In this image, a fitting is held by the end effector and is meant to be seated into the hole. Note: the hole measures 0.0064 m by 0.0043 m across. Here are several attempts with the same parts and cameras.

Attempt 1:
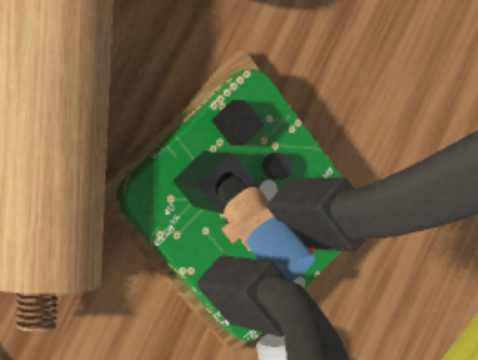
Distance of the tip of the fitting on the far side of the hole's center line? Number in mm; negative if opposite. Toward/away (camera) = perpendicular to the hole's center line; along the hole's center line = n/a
-2.7
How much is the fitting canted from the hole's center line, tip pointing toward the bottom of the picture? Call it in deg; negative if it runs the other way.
-15
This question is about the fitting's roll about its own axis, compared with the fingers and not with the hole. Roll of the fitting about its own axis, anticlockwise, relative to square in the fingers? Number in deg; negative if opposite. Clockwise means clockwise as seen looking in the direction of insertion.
+1
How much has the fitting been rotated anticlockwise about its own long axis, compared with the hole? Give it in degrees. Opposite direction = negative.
0
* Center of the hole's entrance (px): [226, 183]
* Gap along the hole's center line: 7.5 mm

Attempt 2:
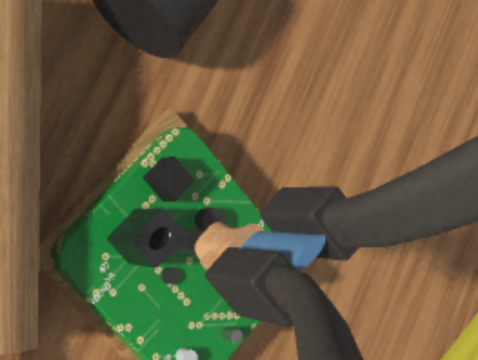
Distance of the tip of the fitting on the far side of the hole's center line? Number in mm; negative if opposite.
0.0
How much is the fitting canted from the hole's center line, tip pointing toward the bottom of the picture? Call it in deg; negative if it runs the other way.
0
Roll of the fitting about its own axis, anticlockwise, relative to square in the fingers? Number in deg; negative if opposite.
0
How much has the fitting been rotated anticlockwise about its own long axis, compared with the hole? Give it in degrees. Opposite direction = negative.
0
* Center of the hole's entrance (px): [160, 238]
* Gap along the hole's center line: 11.8 mm

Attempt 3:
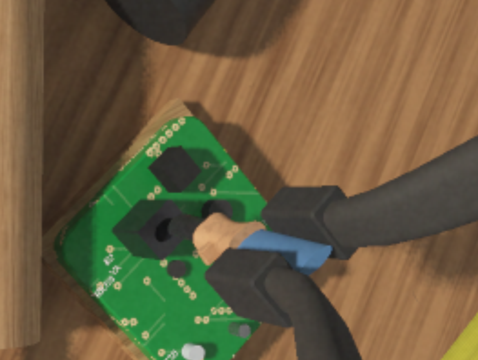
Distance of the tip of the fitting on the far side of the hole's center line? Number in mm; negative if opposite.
-0.1
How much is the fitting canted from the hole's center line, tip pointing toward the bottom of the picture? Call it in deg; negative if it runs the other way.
-6
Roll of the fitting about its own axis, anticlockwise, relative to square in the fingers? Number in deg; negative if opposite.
-5
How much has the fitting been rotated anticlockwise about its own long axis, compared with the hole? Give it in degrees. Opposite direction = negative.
-5
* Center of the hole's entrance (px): [166, 229]
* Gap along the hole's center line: 6.1 mm

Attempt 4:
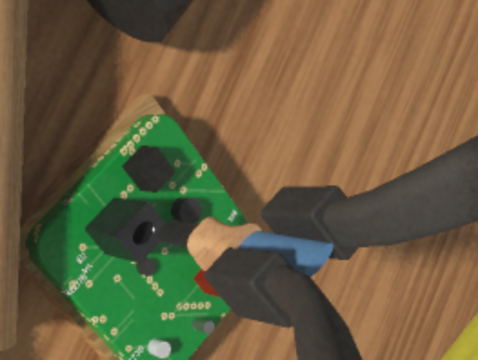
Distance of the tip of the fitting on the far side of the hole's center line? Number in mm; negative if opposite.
+0.2
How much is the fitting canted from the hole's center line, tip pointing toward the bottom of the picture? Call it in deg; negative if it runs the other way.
0
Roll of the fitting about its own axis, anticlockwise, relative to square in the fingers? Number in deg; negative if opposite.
0
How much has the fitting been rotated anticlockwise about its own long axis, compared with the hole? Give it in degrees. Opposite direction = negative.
0
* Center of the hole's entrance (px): [143, 232]
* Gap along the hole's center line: 9.5 mm

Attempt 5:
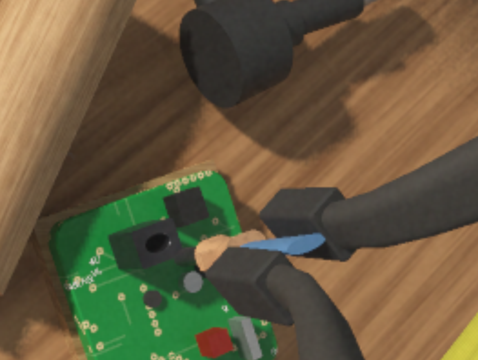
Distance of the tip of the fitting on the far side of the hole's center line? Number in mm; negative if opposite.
+0.8
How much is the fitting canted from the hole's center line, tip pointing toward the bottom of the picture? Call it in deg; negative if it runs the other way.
+1
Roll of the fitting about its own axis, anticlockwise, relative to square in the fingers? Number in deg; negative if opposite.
-26
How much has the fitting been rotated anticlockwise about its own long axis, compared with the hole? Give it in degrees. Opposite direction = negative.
-1
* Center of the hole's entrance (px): [157, 243]
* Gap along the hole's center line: 12.8 mm

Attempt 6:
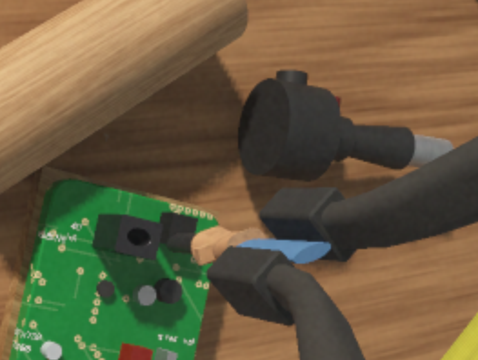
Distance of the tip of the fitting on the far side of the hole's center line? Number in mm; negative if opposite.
-1.4
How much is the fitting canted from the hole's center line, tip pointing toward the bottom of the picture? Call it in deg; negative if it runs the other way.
+1
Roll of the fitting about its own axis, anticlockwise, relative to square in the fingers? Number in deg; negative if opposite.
-26
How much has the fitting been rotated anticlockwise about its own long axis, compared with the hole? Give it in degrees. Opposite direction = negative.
+30
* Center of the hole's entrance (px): [139, 237]
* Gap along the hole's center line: 24.0 mm

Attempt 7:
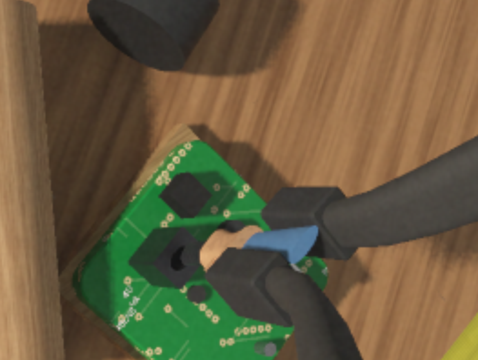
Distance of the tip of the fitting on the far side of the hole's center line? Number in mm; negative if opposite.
+0.4
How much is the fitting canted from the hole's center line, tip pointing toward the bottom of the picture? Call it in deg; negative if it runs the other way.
+3
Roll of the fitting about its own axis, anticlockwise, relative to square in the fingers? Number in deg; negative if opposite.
+5
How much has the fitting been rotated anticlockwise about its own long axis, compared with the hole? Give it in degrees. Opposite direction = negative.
+1
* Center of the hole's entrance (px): [181, 258]
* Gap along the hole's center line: 3.9 mm

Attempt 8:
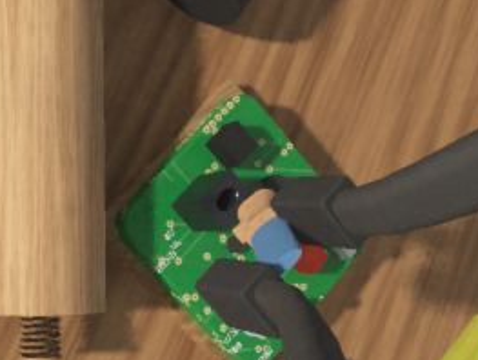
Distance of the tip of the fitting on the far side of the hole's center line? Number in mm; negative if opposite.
+3.2
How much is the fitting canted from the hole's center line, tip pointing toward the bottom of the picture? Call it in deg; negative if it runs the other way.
-16
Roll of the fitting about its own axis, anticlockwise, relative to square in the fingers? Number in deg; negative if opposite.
0
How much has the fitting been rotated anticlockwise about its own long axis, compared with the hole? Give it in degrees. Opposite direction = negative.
0
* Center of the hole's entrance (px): [227, 199]
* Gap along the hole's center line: 6.2 mm
